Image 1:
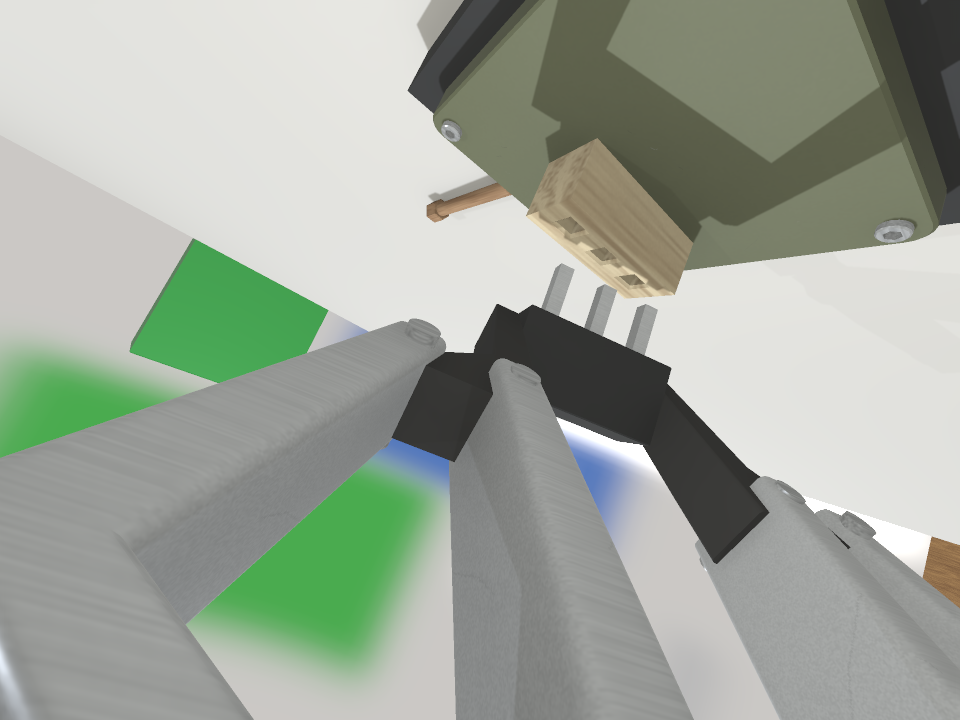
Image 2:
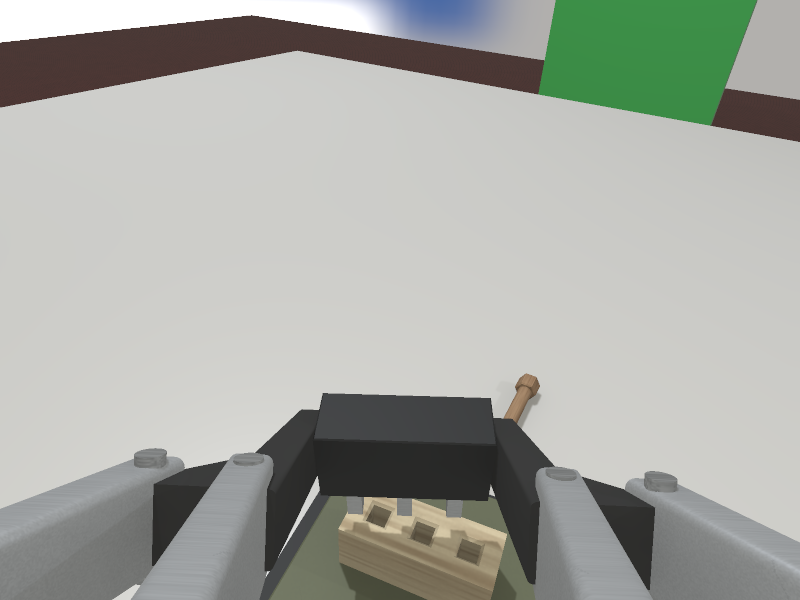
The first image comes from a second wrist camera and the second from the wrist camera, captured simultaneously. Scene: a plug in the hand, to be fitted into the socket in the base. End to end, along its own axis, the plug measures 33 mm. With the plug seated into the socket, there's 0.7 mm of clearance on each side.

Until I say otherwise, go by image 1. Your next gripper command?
Swing the plug's rear end 3 deg left, pivoting on its leading end. Twist it 19 deg clockwise, as seen from its rear end. Move the plug 4 mm left and 4 mm toward the camera. Then slide it straight in.
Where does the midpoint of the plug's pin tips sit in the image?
[607, 289]
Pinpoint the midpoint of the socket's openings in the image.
[602, 256]
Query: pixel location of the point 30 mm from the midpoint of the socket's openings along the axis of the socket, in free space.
[557, 368]
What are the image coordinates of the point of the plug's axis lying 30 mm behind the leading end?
[570, 402]
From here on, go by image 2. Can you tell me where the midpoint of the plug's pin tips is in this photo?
[404, 509]
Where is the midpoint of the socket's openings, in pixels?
[423, 531]
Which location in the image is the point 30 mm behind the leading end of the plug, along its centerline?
[405, 428]
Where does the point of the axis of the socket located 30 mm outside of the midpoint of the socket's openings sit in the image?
[432, 451]
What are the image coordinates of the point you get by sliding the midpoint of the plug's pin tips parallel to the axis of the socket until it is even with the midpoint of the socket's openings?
[403, 523]
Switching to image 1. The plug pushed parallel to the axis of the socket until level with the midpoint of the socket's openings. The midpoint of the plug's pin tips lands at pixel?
[615, 268]
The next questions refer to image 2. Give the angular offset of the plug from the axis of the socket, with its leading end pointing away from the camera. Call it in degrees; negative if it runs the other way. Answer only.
2
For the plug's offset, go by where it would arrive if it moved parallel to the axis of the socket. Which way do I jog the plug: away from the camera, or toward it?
toward
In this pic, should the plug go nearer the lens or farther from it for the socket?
Nearer
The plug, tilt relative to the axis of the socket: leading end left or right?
Right
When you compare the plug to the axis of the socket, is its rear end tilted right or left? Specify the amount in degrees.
Left, 2 deg
